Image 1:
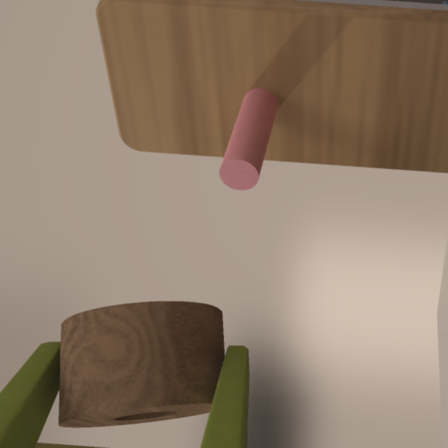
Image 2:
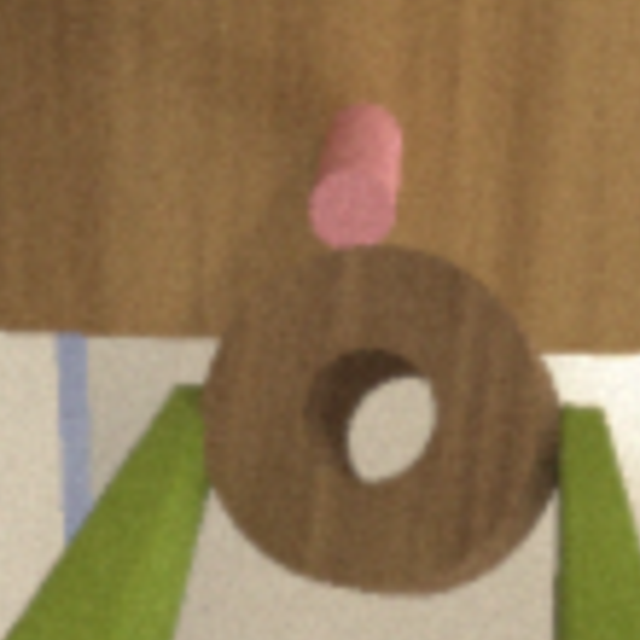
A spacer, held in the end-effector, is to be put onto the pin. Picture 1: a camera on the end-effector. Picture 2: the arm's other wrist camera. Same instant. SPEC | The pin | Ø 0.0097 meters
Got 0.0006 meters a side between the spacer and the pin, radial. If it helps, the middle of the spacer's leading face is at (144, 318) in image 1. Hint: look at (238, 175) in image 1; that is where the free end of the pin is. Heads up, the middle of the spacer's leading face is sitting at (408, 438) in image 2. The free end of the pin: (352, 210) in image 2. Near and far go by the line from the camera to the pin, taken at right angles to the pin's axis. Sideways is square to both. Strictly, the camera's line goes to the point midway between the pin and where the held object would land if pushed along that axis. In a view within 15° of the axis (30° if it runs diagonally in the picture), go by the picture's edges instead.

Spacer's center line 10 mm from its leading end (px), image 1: (145, 374)
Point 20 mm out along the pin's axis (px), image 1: (221, 231)
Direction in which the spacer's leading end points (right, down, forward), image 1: [-0.13, -0.92, 0.38]
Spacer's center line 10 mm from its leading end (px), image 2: (386, 424)
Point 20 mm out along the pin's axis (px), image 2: (344, 265)
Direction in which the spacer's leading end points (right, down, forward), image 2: [0.14, 0.19, 0.97]
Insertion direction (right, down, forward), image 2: [-0.04, -0.33, 0.94]
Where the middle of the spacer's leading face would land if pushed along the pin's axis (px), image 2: (416, 262)
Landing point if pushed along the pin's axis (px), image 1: (206, 153)
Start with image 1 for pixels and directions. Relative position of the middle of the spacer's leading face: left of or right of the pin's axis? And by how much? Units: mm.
Left, 9.0 mm
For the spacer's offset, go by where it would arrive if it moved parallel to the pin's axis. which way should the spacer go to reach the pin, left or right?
right
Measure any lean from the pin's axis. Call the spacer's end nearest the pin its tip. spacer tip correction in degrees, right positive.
20
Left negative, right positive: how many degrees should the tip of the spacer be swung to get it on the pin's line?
20°
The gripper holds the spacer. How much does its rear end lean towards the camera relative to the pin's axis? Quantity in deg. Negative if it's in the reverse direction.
-25
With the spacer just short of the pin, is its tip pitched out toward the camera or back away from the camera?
Out toward the camera
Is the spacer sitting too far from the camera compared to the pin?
No
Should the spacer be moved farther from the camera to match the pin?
Yes
